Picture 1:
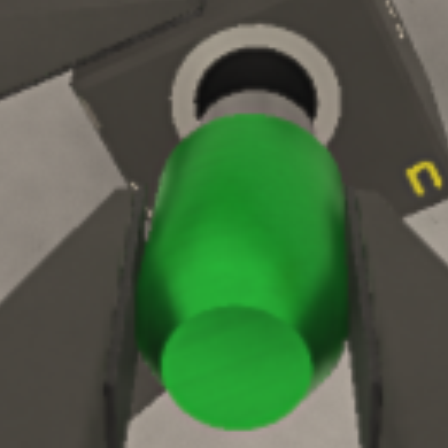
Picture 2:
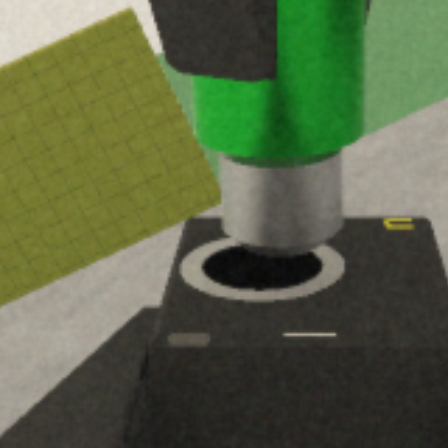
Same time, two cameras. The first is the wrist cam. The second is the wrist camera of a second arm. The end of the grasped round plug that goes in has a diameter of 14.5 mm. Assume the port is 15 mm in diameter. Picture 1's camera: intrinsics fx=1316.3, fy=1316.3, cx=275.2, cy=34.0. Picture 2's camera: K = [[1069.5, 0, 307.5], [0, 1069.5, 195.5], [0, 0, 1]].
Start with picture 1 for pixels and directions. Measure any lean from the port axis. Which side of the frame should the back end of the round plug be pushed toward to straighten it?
Right
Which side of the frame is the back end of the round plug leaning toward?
Left
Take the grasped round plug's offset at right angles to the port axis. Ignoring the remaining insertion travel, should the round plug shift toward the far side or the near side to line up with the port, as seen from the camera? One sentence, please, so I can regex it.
It should shift toward the near side.
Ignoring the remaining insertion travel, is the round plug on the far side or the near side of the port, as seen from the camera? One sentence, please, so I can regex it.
It is on the far side.
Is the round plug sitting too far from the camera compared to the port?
Yes
